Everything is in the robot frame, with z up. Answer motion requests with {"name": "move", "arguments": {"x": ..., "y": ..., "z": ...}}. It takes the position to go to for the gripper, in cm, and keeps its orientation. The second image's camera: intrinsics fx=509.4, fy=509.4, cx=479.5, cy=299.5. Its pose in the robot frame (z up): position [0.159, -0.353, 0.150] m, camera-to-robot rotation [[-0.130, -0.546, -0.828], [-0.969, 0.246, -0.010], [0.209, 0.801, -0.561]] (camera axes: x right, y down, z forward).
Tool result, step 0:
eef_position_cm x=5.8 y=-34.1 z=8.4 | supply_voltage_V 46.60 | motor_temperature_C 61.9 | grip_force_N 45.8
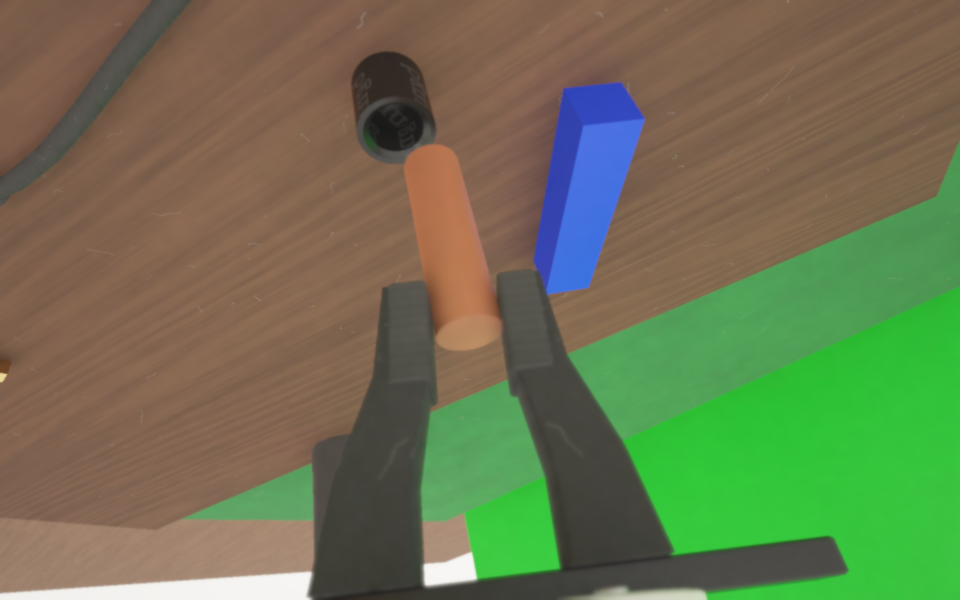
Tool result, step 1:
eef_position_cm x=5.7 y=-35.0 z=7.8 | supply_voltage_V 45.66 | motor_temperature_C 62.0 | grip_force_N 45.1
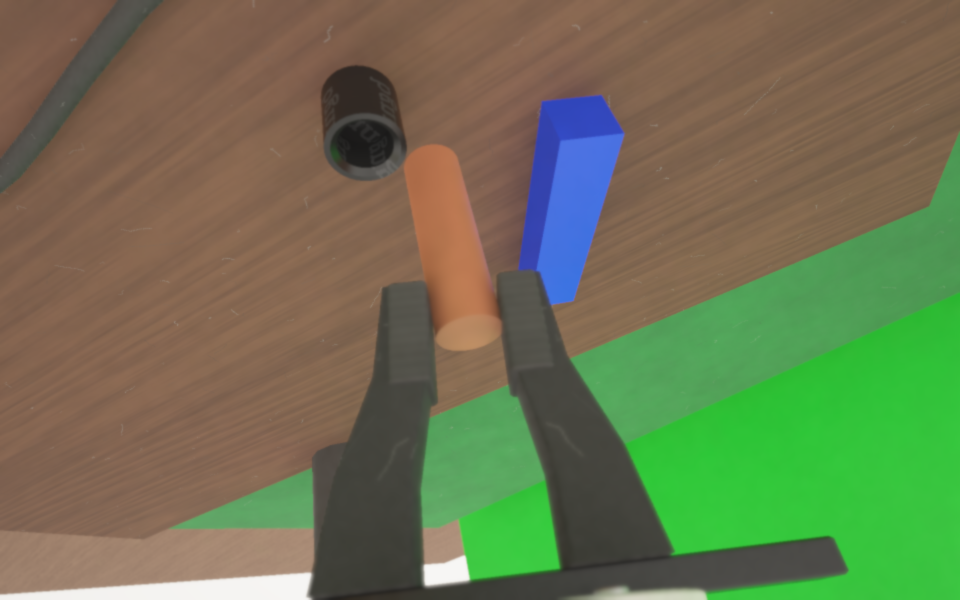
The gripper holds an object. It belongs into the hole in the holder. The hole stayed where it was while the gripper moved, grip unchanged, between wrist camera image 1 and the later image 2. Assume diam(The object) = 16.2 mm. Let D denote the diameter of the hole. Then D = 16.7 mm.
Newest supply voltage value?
45.66 V

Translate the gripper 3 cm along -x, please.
{"name": "move", "arguments": {"x": 2.7, "y": -35.0, "z": 7.8}}

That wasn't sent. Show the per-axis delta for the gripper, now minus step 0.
x=-0.1 y=-0.9 z=-0.6
